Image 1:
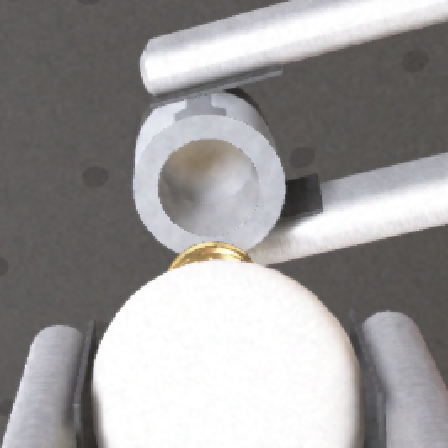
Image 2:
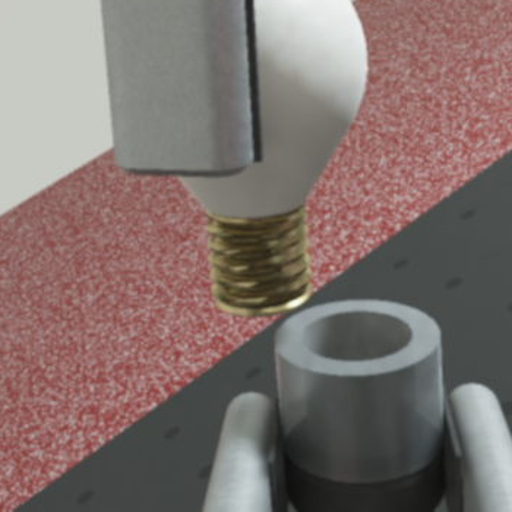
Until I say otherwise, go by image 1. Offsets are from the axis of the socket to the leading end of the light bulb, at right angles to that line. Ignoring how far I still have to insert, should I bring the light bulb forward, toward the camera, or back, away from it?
I should bring it forward.
